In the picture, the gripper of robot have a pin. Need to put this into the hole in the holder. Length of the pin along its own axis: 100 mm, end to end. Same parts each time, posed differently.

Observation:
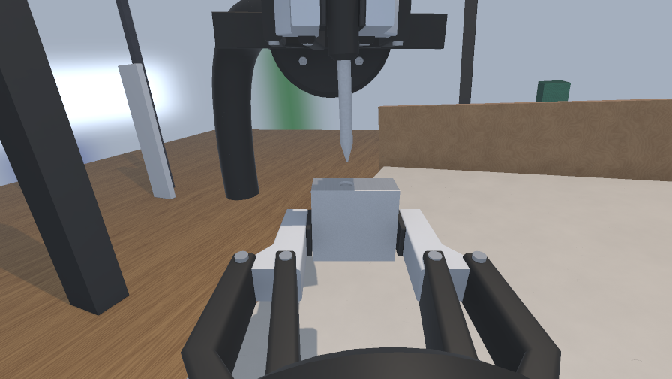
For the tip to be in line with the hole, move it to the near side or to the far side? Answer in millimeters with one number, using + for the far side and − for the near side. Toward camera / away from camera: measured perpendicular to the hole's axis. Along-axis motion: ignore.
6
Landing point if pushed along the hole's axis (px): [346, 188]

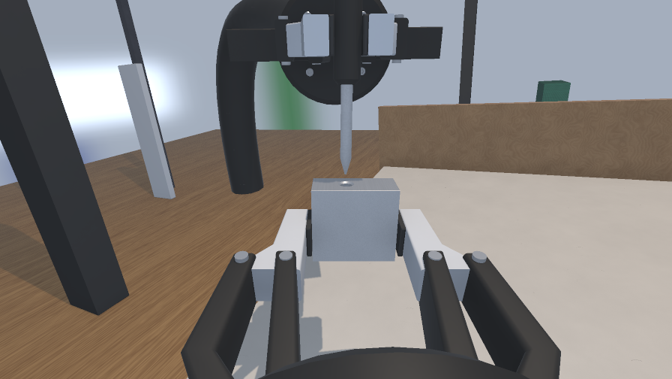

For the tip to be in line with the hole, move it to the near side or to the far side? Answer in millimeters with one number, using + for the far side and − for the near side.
-5
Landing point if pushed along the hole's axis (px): [345, 180]

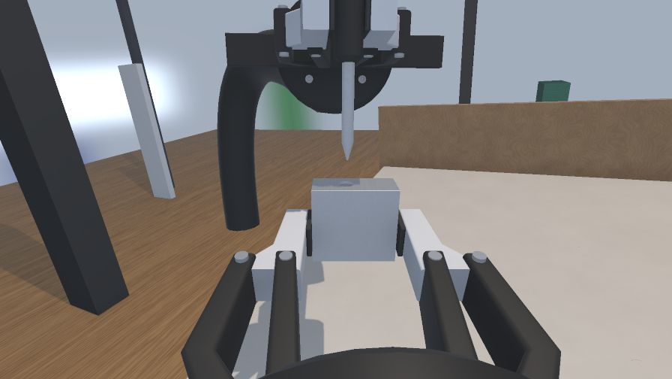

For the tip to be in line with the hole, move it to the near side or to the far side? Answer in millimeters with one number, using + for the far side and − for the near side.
2
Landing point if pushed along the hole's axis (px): [346, 185]

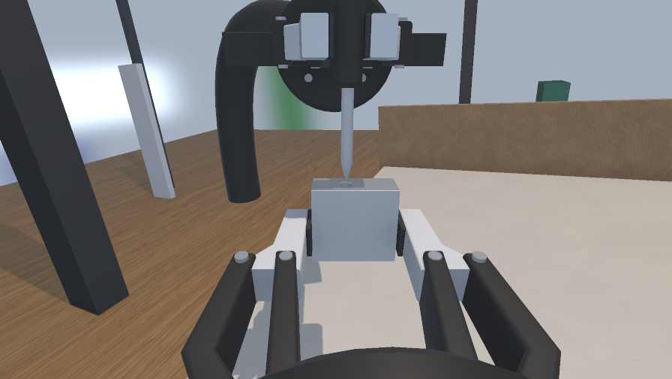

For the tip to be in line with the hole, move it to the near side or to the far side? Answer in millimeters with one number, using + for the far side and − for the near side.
0
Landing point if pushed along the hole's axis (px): [346, 183]

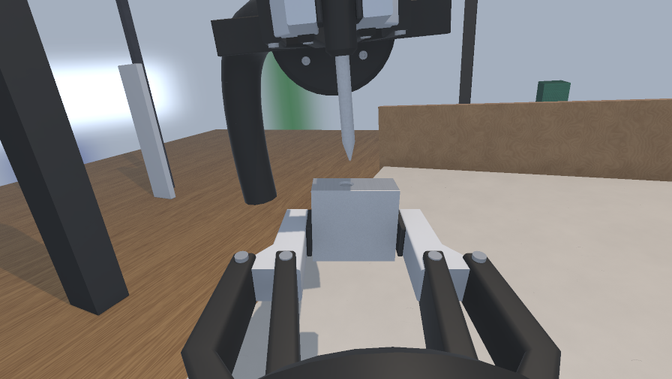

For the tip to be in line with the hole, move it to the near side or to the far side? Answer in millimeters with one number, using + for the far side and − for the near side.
9
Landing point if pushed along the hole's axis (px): [349, 191]

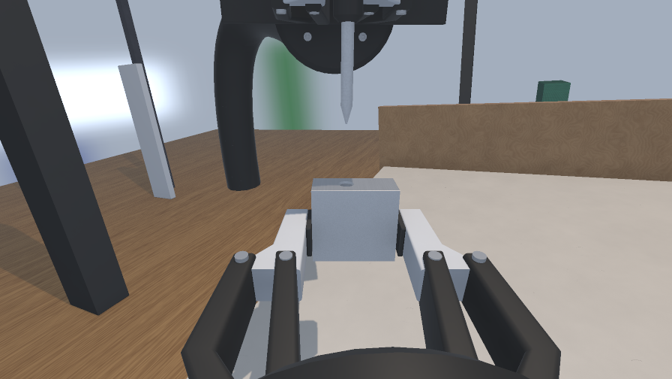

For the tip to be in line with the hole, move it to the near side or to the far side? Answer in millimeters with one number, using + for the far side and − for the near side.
-4
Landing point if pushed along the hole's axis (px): [345, 180]

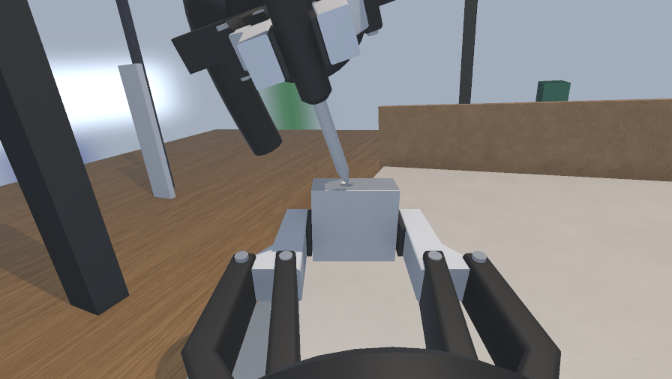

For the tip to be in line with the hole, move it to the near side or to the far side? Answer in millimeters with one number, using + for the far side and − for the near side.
6
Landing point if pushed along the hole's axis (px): [347, 189]

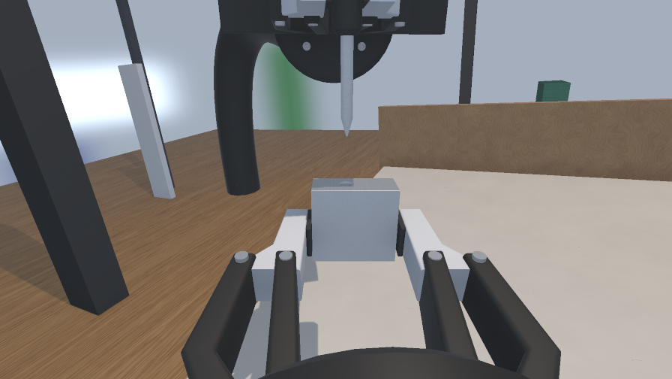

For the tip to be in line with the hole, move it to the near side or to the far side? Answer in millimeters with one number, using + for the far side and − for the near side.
-2
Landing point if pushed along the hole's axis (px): [346, 182]
